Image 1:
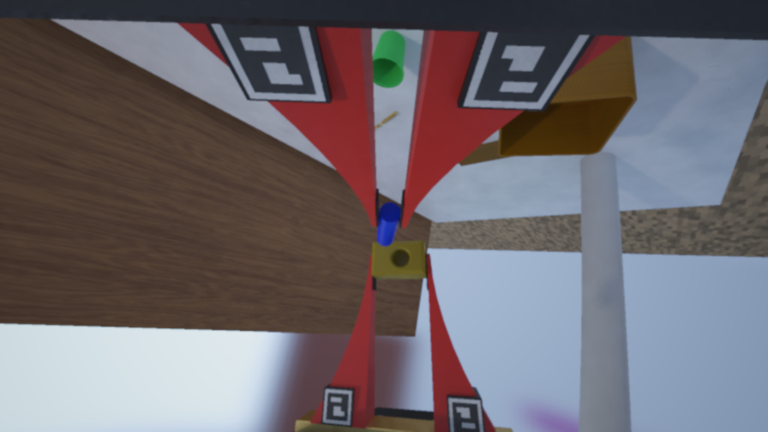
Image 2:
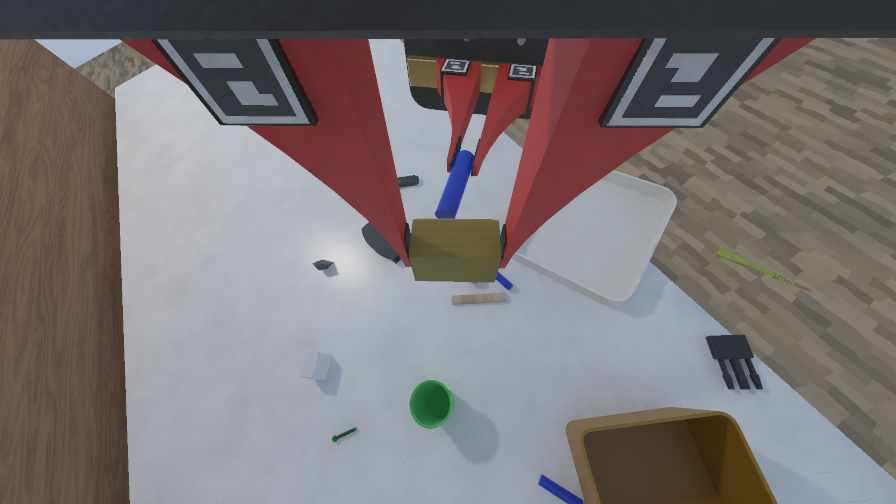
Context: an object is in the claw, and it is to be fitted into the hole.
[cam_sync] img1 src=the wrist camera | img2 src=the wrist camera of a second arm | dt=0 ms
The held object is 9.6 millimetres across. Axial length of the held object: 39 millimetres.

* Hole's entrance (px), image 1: x=400, y=257
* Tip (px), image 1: x=385, y=238
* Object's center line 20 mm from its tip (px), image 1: x=387, y=226
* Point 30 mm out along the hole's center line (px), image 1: x=391, y=243
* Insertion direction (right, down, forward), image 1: [0.20, 0.38, 0.90]
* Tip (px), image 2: x=444, y=216
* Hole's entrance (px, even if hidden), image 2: x=460, y=230
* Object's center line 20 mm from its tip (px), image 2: x=456, y=184
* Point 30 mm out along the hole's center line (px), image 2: x=460, y=176
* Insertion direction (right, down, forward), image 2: [-0.03, 0.87, -0.49]
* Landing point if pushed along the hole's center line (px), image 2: x=443, y=240
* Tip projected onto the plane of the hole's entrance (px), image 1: x=389, y=244
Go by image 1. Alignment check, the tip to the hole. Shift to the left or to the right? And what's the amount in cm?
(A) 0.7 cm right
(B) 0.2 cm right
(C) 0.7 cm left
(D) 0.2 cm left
A
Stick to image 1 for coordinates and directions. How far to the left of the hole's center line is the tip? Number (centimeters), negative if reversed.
0.7
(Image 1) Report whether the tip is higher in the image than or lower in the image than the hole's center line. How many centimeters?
0.9 cm higher
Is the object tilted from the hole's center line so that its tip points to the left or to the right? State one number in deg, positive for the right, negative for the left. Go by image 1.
-14.6
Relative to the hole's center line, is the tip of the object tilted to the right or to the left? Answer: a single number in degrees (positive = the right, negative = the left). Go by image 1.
-14.6
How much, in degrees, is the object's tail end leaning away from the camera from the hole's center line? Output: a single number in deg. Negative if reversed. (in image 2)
-0.6
